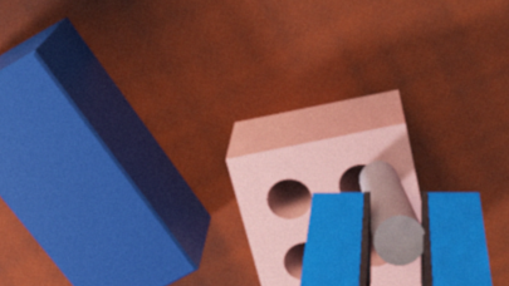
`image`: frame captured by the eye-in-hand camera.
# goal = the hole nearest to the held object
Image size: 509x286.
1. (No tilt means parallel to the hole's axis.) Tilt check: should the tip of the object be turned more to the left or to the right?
right
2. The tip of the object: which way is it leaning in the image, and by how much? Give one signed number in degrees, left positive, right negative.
2°
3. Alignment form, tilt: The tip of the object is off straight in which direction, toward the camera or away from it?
The tip is off straight by 15° away from the camera.
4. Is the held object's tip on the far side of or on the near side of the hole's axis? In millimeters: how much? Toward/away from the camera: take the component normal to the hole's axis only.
1.5 mm to the near side
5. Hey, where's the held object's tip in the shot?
(378, 179)
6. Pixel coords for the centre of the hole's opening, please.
(361, 184)
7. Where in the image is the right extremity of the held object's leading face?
(397, 177)
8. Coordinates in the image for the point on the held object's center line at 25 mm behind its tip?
(386, 202)
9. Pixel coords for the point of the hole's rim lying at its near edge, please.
(359, 164)
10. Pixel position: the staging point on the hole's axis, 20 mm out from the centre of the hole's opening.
(364, 229)
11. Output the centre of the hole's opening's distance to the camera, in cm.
20.4 cm
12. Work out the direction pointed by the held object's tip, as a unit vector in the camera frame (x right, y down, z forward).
[-0.08, -0.10, 0.99]
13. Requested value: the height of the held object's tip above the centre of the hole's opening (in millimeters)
1.2
